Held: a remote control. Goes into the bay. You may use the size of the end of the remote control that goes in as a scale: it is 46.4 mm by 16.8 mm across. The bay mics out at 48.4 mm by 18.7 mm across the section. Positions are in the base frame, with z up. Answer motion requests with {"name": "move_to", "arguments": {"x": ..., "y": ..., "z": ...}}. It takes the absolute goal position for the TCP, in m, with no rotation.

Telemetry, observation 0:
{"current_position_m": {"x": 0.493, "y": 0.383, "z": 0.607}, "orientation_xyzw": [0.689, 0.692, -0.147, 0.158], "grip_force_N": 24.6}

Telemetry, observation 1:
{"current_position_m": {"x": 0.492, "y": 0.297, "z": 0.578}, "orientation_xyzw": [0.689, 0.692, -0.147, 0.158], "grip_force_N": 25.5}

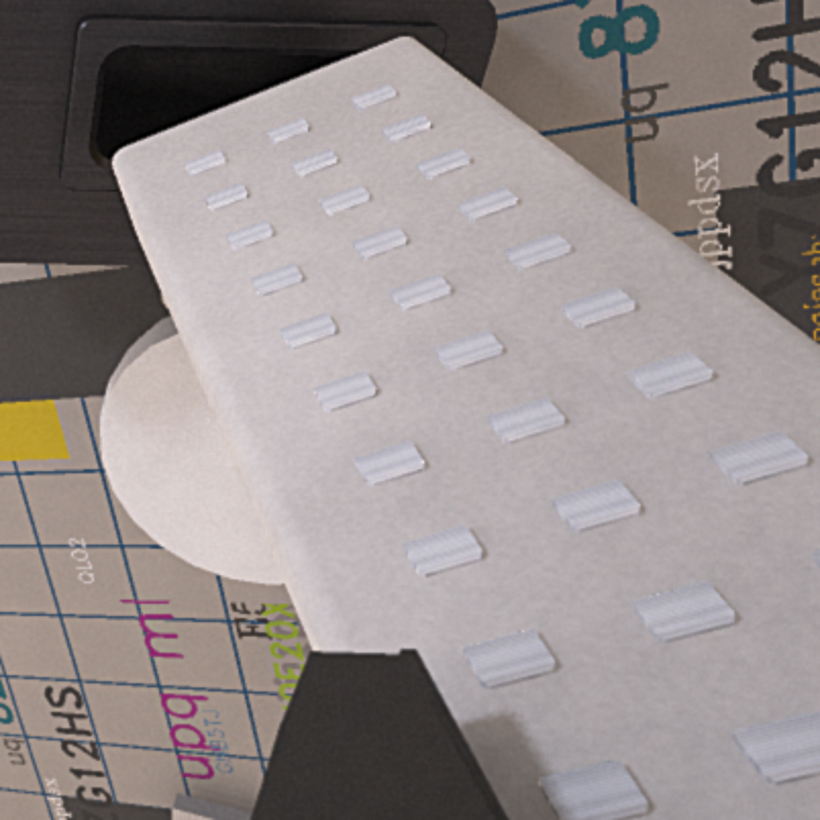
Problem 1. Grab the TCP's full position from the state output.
{"x": 0.492, "y": 0.297, "z": 0.578}
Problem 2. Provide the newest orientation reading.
[0.689, 0.692, -0.147, 0.158]
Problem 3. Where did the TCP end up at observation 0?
{"x": 0.493, "y": 0.383, "z": 0.607}
